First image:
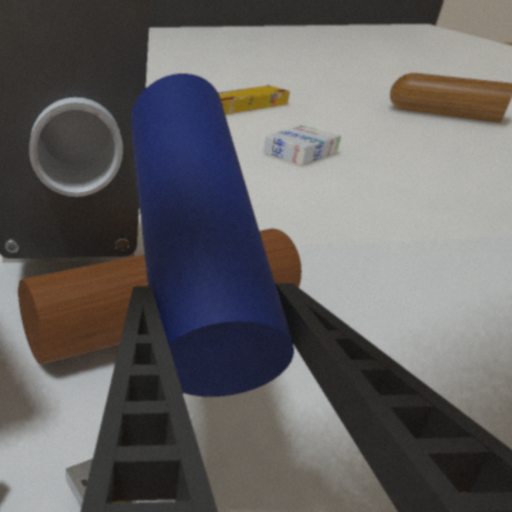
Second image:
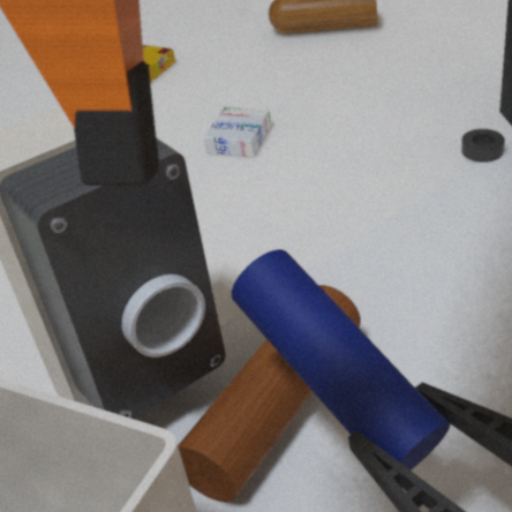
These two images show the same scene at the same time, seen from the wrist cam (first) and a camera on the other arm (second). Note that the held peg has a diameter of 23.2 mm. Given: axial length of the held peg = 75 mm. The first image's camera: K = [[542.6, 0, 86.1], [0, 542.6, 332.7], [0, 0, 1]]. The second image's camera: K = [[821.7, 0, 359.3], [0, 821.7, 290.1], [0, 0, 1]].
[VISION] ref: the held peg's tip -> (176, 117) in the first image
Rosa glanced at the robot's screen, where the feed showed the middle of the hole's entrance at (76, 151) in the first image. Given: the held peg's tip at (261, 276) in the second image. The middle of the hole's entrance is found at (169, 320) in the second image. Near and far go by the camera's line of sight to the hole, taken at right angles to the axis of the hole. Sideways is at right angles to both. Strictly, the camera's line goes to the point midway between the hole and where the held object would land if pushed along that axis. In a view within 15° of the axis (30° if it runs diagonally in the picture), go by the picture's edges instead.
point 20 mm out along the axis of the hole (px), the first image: (76, 176)
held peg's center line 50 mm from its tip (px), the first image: (203, 257)
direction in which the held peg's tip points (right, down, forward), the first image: [-0.01, -0.80, 0.60]
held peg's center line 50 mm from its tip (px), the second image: (362, 388)
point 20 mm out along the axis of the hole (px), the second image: (203, 351)
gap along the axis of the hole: 19 mm
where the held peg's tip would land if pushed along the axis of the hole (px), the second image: (226, 250)
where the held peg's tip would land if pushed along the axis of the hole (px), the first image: (165, 99)
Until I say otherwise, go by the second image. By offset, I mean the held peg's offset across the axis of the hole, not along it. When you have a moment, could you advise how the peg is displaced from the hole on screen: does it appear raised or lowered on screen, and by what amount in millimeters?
Raised, 29 mm
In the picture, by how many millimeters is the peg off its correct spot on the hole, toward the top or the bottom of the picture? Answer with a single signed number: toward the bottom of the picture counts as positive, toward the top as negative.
-29 mm
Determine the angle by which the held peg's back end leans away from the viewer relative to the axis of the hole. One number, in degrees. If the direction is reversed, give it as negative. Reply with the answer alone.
14
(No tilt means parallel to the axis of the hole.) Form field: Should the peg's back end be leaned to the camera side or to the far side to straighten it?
The back end should be leaned 14° to the camera side.
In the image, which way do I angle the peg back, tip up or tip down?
Tip down
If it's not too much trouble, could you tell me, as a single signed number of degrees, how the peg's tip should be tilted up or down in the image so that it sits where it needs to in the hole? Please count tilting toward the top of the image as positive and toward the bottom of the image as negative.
-9°
